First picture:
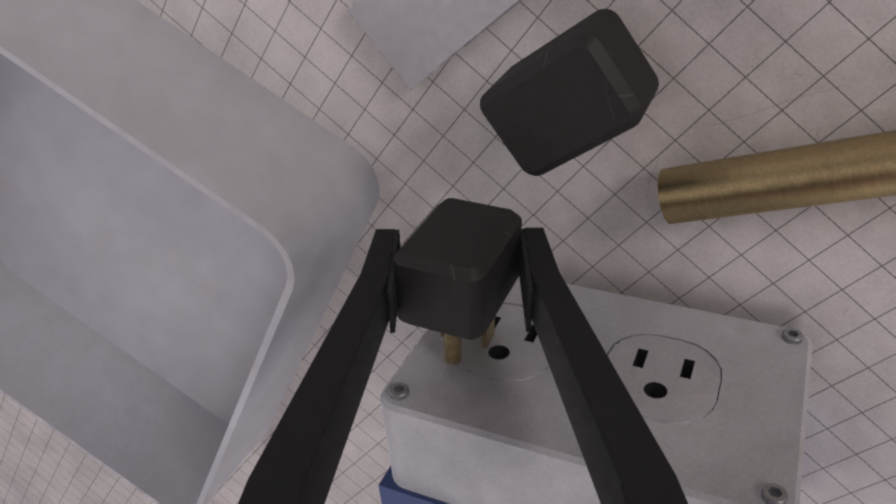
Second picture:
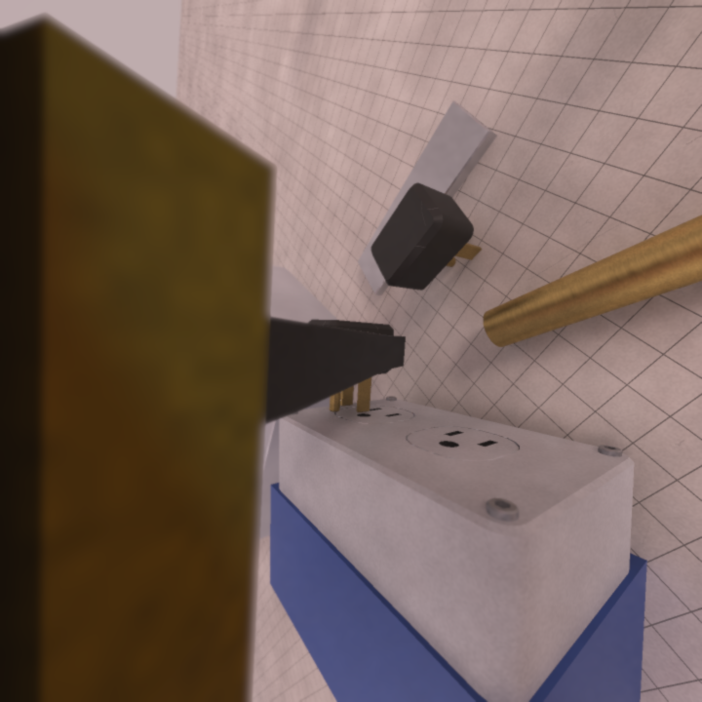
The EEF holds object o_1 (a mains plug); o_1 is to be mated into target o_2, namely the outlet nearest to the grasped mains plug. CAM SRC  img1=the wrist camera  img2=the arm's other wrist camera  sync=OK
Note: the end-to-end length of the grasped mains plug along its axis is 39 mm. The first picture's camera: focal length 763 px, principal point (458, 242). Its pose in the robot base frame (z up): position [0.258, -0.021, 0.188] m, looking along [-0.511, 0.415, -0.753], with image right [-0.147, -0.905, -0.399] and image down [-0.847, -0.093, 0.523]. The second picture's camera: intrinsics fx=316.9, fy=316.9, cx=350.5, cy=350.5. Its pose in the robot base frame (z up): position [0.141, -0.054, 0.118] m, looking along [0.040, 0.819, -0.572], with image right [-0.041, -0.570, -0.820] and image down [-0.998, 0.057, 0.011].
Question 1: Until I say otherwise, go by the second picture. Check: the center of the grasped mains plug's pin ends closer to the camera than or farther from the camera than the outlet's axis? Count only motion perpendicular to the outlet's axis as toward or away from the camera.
Farther
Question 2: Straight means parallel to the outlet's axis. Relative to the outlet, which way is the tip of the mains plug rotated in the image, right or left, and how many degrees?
Left, 3 degrees
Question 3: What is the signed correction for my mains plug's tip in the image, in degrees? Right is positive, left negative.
3°
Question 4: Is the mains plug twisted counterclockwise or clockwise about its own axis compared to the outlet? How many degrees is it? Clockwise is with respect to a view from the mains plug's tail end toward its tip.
1° counterclockwise
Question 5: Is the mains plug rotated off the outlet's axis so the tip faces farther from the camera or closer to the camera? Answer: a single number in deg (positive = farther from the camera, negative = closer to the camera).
1
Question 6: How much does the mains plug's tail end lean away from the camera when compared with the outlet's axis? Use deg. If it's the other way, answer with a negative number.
-1
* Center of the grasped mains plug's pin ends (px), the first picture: (461, 347)
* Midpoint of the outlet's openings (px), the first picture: (506, 339)
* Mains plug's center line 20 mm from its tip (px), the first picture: (460, 291)
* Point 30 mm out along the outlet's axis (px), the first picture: (503, 254)
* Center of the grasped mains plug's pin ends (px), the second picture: (345, 409)
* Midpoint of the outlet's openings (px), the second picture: (374, 413)
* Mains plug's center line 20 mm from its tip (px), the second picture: (348, 365)
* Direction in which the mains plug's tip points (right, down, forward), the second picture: [-0.06, 1.00, 0.06]
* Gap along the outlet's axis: 0.0007 m
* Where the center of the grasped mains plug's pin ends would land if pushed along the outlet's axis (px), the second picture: (345, 411)
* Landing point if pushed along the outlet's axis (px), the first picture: (461, 349)
